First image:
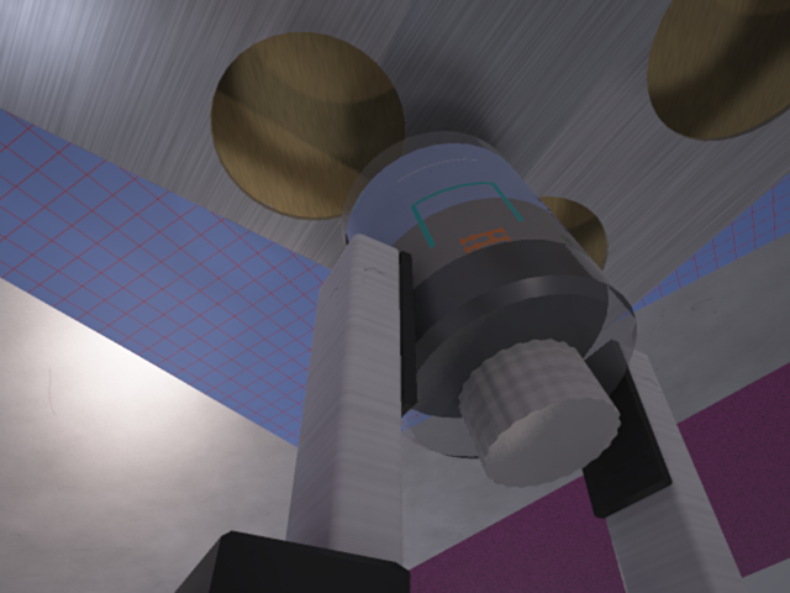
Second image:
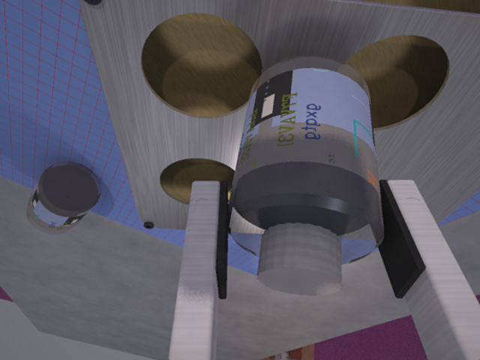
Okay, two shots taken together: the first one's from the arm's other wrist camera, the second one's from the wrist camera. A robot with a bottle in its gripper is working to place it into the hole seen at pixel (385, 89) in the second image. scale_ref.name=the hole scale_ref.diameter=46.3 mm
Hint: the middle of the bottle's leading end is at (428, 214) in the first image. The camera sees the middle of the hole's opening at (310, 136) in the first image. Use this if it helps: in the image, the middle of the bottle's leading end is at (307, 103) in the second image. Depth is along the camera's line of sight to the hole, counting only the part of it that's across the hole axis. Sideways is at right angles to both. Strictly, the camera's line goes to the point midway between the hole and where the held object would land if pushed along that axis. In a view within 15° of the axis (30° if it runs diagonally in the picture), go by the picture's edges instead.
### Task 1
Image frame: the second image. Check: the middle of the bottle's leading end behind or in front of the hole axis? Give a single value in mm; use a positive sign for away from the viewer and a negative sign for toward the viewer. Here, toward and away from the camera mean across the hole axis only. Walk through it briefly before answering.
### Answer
The second image: leading end at (307, 103), hole at (385, 89)
The first image: leading end at (428, 214), hole at (310, 136)
Let g be the gap along the axis, d the offset away from the second image's camera, and s the offset to the right in the second image
s ≈ -28.6 mm
In the second image it looks -7.6 mm out along the axis: 0.68 g + 0.72 d + 0.1 s = -7.6
In the first image it looks 13.7 mm out along the axis: 0.38 g - 0.91 d + 0.15 s = 13.7
Solving: g = 9.7 mm, d = -15.7 mm
Answer: -15.7
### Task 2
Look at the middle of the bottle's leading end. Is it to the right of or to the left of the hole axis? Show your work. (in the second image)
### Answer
Leading end at (307, 103), hole at (385, 89)
Gap along the axis ≈ 9.8 mm
Pushed straight in, it lands at (304, 87)
Its miss has a component of 76.5 px to the left
Scale that way ≈ 2.68 px/mm
Offset = 76.5 / 2.68 = 28.5 mm
Answer: Left
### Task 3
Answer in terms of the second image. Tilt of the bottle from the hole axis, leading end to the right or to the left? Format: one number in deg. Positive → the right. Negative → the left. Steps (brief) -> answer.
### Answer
Leading end at (307, 103)
50 mm back along its center line: (301, 219)
If it were straight, that would be at (327, 216)
The difference has a component of 25.8 px to the left
At about 3.42 px/mm, that's 25.8 / 3.42 = 7.5 mm
Its tail end leans asin(7.5 / 50) = 9° that way, so its leading end points to the right
Answer: 9
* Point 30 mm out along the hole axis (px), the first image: (303, 196)
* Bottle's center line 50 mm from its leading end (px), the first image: (505, 357)
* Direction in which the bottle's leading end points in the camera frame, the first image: [-0.23, -0.63, 0.75]
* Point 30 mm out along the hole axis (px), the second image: (407, 144)
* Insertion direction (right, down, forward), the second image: [0.01, -0.80, 0.60]
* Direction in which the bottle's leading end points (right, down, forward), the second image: [0.15, -0.82, 0.55]
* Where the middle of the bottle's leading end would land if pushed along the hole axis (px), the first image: (423, 195)
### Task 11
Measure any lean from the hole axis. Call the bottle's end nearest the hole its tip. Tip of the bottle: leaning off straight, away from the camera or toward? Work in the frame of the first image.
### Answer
Toward
